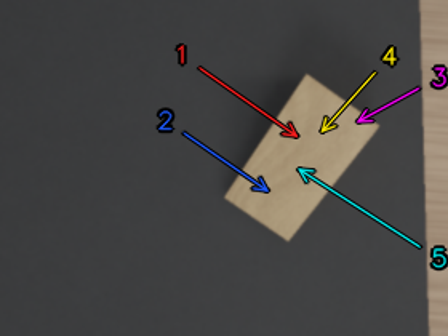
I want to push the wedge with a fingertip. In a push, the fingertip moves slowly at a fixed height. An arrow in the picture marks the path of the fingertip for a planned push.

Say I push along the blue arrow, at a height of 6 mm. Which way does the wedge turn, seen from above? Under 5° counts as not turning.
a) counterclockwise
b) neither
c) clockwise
a
